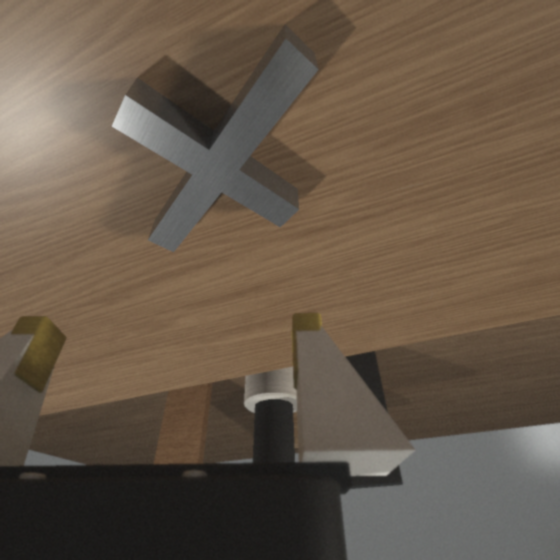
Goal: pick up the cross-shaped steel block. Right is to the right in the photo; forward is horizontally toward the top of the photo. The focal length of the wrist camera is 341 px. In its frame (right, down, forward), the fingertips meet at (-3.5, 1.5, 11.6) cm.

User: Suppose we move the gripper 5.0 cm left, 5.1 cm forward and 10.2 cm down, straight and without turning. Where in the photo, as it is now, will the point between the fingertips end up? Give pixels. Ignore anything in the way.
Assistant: (72, 51)

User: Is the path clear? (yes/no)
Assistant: yes

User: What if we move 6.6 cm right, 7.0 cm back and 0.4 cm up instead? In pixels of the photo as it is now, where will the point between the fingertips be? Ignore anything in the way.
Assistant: (342, 408)

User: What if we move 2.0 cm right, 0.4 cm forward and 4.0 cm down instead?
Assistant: (239, 235)

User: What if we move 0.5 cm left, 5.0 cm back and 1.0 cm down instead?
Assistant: (192, 365)

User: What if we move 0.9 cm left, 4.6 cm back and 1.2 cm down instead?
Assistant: (184, 356)

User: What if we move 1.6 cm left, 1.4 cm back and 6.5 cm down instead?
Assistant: (173, 229)

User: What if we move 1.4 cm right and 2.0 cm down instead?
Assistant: (223, 280)

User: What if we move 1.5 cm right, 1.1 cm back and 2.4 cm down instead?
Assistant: (228, 289)
